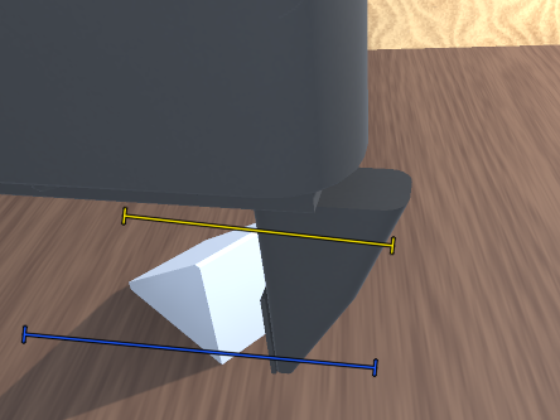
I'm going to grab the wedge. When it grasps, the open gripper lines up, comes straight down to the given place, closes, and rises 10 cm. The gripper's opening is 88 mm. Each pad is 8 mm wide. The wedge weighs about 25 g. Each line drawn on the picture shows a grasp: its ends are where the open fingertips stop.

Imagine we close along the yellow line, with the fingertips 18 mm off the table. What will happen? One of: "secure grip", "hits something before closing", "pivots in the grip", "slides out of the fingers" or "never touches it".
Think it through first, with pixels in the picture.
Open fingertips: (124, 215) and (392, 245)
Way in: clear.
The fingers overlap it by 5 mm from their tips.
They meet a corner or a slope.
That's too steep for friction to hold.
Answer: slides out of the fingers
